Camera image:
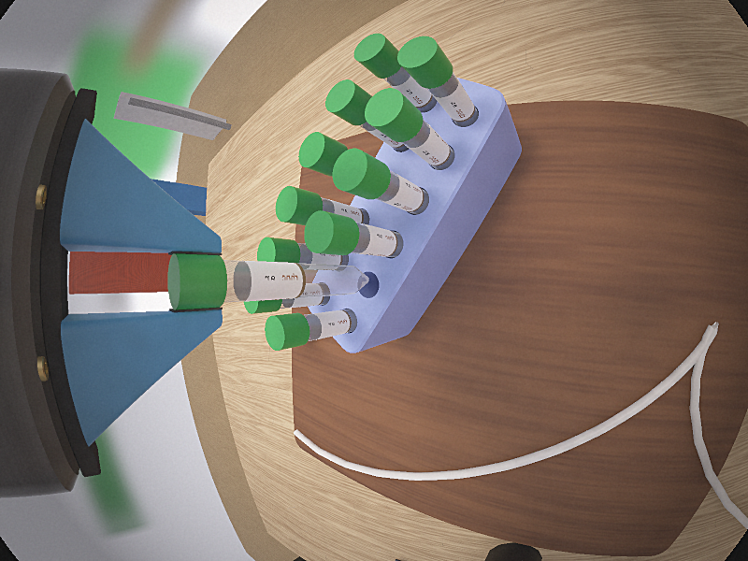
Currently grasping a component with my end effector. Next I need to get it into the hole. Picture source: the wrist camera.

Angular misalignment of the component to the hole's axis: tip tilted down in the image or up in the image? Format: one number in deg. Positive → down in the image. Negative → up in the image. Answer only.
0

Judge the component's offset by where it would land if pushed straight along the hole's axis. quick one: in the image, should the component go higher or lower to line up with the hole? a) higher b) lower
b

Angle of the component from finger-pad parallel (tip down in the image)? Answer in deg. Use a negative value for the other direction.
0

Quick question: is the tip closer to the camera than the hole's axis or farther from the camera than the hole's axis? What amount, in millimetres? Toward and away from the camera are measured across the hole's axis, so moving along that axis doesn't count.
Closer, 6.2 mm

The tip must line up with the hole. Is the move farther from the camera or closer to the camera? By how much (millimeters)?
Farther, 6.2 mm

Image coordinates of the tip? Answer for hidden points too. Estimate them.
x=366, y=279

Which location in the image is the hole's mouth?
x=368, y=284

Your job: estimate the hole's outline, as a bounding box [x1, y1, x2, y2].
[357, 271, 379, 298]

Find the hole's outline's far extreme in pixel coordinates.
x=357, y=285

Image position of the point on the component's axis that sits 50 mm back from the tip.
x=280, y=280

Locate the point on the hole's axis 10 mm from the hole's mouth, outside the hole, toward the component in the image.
x=355, y=285

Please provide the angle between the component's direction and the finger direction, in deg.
0°

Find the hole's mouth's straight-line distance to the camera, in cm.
14.7 cm

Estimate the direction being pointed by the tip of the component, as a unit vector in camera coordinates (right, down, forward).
[0.59, 0.00, 0.81]

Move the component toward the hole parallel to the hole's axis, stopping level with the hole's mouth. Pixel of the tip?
x=377, y=279

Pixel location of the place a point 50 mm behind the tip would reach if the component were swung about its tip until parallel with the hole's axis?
x=280, y=280
